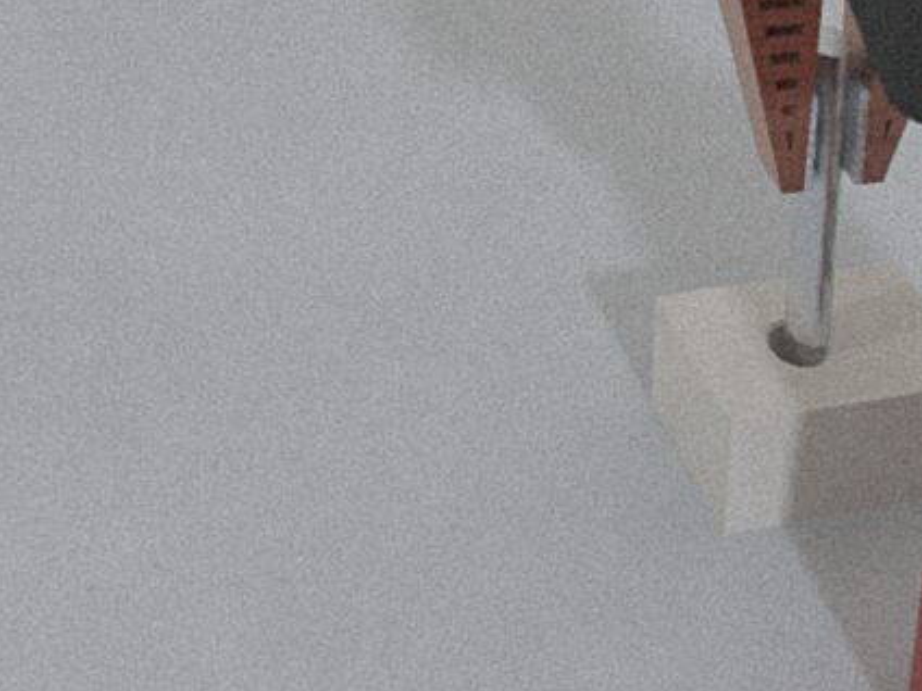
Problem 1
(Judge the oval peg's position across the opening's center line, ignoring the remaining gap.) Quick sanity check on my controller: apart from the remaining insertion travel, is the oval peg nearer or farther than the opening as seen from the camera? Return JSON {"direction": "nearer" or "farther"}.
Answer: {"direction": "farther"}
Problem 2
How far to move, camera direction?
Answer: 1.0 mm toward the camera.
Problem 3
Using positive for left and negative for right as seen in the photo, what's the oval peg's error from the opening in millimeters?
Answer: -1.5 mm
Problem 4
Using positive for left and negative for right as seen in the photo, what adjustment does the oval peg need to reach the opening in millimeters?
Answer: +1.5 mm
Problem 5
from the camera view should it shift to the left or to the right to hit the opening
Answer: to the left
